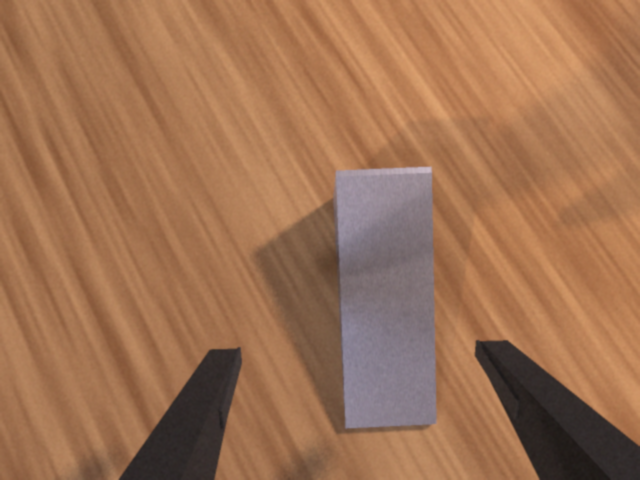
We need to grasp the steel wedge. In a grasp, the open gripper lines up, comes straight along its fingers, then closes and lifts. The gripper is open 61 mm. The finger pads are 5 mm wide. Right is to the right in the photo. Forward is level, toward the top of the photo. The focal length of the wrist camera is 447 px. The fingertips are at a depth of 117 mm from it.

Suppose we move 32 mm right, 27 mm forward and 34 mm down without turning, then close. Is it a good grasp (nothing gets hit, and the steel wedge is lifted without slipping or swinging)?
No.

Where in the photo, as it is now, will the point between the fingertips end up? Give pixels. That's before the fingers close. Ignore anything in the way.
(441, 268)

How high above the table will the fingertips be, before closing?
8 mm

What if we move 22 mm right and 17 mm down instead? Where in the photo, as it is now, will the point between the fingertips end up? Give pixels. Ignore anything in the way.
(427, 349)

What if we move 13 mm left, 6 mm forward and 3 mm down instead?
(308, 327)

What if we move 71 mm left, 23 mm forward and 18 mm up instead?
(59, 250)

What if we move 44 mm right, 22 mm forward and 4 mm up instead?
(525, 267)
